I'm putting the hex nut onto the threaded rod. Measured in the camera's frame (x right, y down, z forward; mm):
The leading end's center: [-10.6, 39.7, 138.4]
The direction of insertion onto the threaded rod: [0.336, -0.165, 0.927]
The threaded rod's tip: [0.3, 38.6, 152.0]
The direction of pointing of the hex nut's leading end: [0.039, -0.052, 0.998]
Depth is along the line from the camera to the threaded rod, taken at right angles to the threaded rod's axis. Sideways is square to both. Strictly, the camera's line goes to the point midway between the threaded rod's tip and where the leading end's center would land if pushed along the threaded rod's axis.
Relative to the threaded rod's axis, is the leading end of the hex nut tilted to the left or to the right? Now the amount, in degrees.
9.0 deg left

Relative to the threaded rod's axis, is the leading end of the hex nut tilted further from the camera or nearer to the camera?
Further

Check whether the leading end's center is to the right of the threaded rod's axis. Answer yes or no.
No
